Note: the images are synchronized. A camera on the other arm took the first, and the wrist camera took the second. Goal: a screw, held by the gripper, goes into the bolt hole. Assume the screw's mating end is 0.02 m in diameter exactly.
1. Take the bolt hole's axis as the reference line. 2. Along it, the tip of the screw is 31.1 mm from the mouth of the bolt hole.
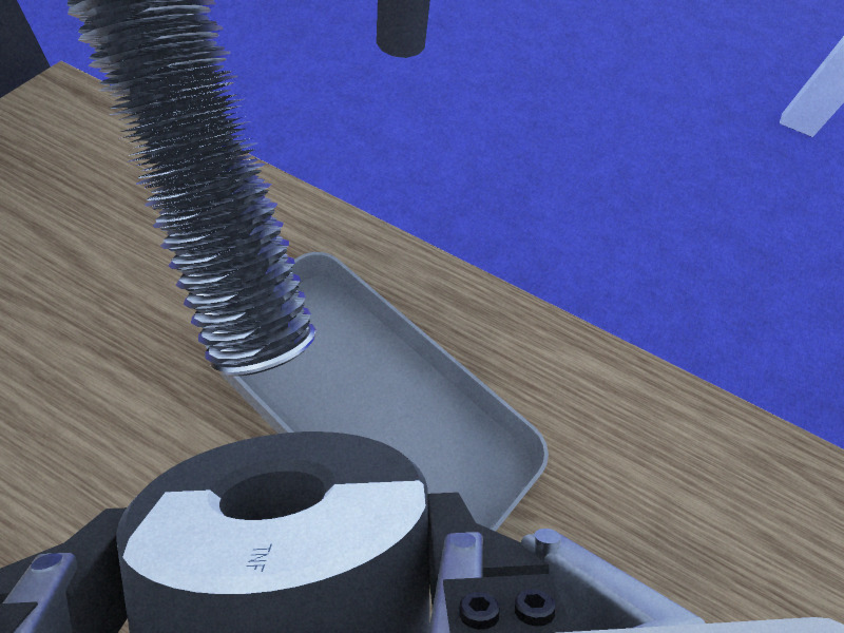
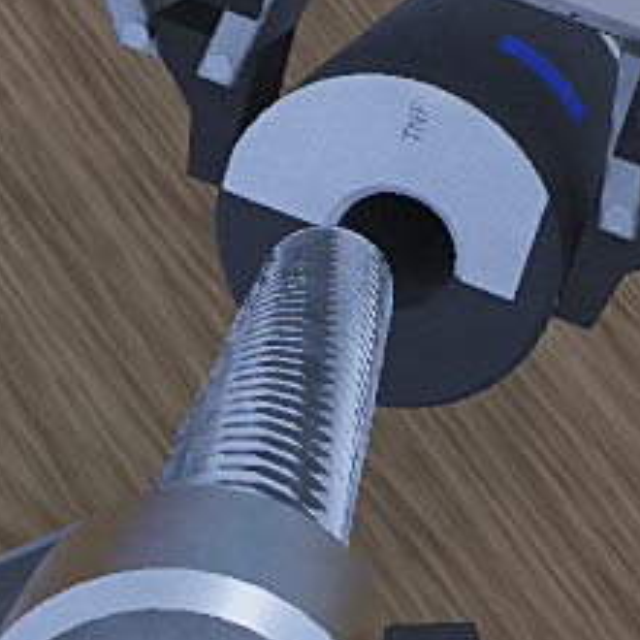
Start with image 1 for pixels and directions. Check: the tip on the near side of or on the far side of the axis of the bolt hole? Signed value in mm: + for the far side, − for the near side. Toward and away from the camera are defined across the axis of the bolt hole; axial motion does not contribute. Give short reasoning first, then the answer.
Image 1: tip at (264, 350), bolt hole at (273, 486)
Image 2: tip at (327, 286), bolt hole at (391, 256)
Let g be the gap along the axis, d the offset away from image 1's camera, and s the offset to the right in image 1
s ≈ 0.4 mm
In image 1 it looks 24.0 mm out along the axis: 0.89 g + 0.45 d = 24.0
In image 2 it looks -4.7 mm across the axis (right is positive): 0.52 d - 0.85 s = -4.7
Solving: g = 31.2 mm, d = -8.4 mm
Answer: -8.4

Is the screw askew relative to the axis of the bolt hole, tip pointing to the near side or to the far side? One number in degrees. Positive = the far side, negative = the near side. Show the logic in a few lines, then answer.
If it were straight, the screw would be seen about 76° from end-on
It's seen about 68° from end-on
Its back end leans 76 - 68 = 8° to the near side, so its tip points to the far side
Answer: 8

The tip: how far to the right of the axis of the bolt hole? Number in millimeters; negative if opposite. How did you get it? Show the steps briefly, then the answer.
Tip at (264, 350), bolt hole at (273, 486)
Gap along the axis ≈ 31.1 mm
Pushed straight in, it lands at (276, 505)
Its miss has a component of 2.3 px right
Scale that way ≈ 5.2 px/mm
Offset = 2.3 / 5.2 = 0.4 mm
Answer: 0.4
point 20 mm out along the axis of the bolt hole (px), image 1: (265, 394)
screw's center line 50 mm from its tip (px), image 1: (160, 55)
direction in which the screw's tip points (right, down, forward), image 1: [0.20, 0.90, 0.39]
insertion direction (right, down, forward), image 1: [0.02, 0.98, 0.20]
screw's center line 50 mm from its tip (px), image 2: (283, 417)
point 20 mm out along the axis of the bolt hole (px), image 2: (352, 306)
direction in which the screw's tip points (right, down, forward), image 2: [-0.06, -0.19, 0.98]
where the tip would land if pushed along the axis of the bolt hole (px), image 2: (390, 210)

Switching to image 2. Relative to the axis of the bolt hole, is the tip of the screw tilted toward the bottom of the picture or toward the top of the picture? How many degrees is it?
down, 7°

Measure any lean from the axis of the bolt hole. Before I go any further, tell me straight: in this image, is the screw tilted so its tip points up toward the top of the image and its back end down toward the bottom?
No
